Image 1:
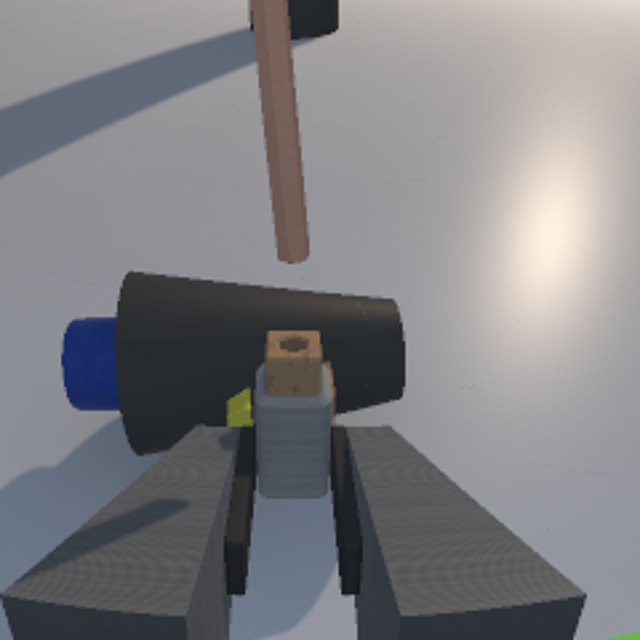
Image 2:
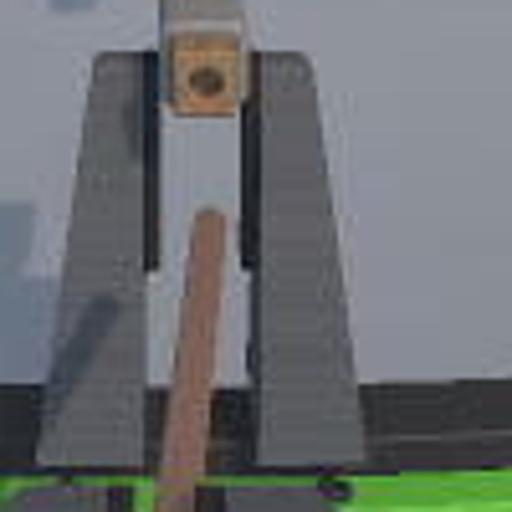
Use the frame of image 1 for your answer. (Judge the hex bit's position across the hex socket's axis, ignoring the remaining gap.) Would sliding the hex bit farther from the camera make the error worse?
No
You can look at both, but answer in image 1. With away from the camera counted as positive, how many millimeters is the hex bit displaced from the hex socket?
-8.4 mm
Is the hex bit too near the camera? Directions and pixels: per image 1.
Yes
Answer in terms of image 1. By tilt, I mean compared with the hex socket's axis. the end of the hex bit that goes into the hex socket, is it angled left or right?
right
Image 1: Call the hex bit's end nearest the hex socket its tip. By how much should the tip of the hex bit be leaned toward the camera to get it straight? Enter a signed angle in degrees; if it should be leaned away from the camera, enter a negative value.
4°
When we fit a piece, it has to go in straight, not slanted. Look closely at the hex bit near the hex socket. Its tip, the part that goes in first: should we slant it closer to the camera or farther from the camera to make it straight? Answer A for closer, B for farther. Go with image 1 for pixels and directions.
A
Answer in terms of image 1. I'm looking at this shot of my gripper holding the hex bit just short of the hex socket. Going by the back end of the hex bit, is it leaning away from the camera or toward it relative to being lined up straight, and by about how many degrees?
Toward the camera, 4°
